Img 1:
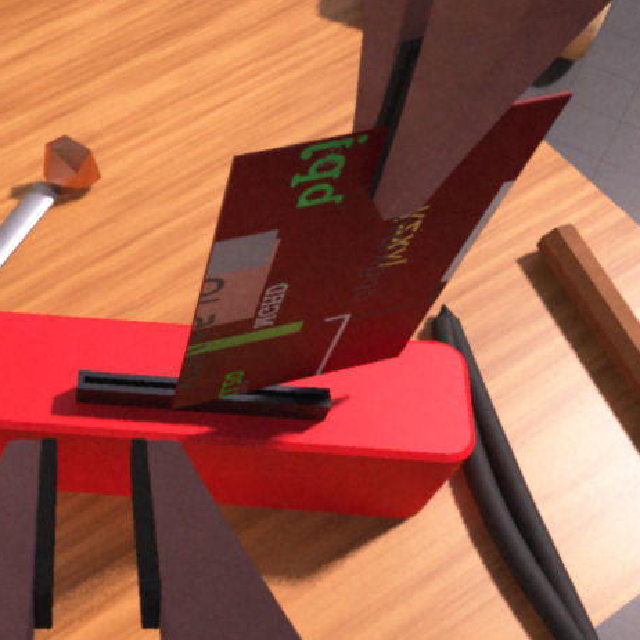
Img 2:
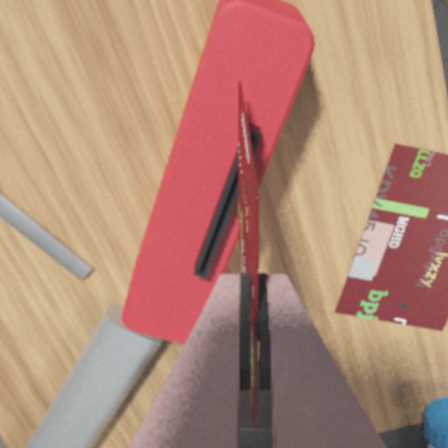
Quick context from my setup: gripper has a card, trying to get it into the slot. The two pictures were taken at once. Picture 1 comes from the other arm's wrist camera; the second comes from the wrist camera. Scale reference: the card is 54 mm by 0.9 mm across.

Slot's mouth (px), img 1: (203, 388)
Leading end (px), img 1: (286, 381)
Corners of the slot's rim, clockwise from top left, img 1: (86, 376), (321, 393), (321, 400), (85, 383)
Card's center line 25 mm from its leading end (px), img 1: (312, 326)
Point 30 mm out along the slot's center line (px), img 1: (218, 321)
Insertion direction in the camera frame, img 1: [0.01, 0.48, 0.88]
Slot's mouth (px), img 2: (225, 209)
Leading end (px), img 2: (239, 165)
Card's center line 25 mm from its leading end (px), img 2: (243, 196)
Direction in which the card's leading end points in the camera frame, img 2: [-0.04, -0.45, 0.89]
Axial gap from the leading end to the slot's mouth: 4 mm
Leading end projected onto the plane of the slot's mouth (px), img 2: (239, 160)
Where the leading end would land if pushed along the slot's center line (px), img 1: (283, 389)
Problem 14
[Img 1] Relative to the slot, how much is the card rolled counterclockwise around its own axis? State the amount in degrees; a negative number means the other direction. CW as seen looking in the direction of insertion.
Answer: 20
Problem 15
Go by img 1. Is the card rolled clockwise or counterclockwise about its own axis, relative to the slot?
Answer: Counterclockwise
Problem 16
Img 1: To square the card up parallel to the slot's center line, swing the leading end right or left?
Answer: Right
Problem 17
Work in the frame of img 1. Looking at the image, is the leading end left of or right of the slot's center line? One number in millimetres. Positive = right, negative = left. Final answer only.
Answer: 17
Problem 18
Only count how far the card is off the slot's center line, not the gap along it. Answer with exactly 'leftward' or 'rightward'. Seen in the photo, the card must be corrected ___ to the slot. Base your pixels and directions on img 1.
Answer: leftward
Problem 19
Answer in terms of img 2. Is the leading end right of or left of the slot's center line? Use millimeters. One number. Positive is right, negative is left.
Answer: 5
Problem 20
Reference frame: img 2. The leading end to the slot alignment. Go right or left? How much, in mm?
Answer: 5 mm left
